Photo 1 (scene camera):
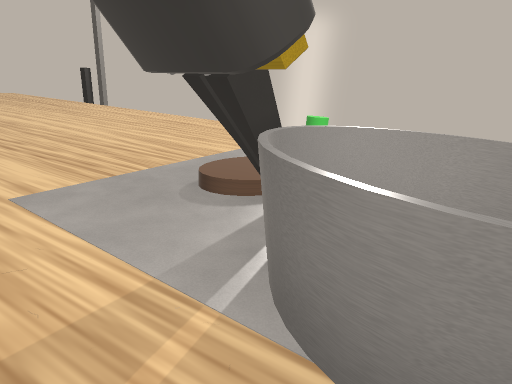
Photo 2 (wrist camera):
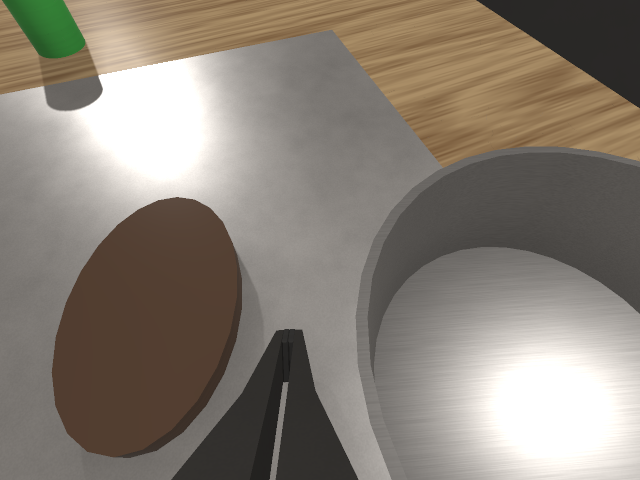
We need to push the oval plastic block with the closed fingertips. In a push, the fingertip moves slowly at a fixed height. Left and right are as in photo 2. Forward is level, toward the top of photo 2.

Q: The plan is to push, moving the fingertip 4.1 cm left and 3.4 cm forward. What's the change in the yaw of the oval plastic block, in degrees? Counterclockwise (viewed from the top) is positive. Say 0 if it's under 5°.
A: 14

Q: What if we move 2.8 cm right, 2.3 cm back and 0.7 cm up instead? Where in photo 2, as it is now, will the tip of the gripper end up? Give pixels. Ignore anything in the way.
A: [359, 404]
